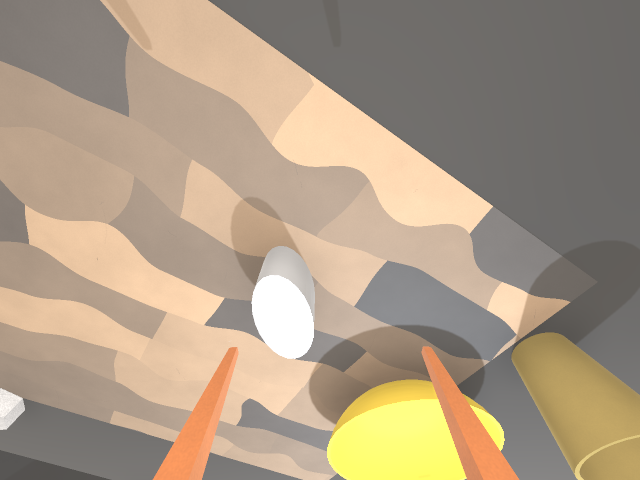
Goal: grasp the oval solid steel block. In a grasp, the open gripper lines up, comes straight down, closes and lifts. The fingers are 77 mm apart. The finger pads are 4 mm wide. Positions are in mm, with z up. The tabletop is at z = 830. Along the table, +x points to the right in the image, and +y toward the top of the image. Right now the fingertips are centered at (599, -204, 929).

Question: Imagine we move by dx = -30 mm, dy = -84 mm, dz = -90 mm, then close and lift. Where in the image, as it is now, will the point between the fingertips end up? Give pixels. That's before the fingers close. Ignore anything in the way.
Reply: (290, 331)

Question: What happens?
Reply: It slips out as the fingers close.
